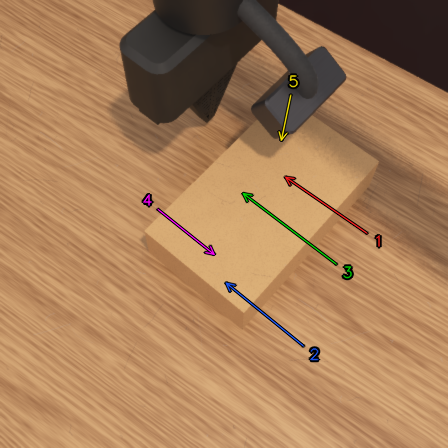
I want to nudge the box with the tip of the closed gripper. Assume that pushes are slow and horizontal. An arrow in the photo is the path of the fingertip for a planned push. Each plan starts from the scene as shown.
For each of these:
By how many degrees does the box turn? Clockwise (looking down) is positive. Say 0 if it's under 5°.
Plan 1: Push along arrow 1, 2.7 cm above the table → -21
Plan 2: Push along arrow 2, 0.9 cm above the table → 18
